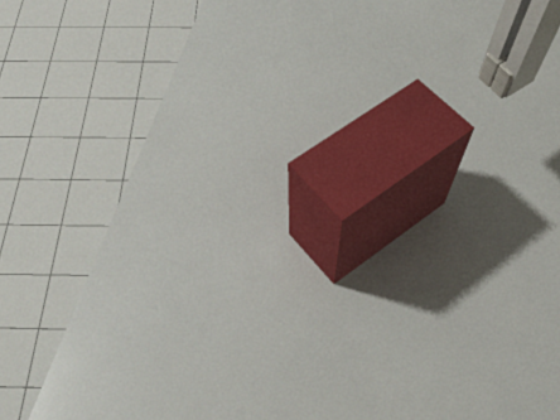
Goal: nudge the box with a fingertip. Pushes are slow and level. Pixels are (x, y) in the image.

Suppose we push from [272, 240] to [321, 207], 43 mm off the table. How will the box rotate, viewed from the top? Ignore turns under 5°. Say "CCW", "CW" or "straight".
straight
